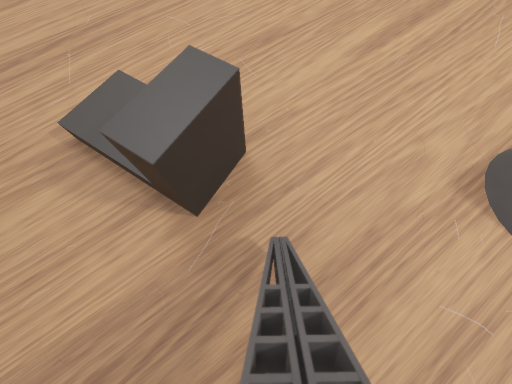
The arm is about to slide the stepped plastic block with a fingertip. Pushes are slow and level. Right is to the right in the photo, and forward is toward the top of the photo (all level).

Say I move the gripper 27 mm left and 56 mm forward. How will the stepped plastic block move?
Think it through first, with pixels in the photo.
The push goes from [278, 245] to [225, 139].
In the photo, it goes mostly up.
The center of mass is at [167, 136]. Projected to the push's height, it's at [171, 144].
The push's line passes right of the center of mass.
Pushing up, right of the center of mass, turns it counterclockwise.
Answer: It slides, and turns counterclockwise by about 15° (seen from above).

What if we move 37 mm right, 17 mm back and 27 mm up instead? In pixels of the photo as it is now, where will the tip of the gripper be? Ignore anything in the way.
[404, 284]
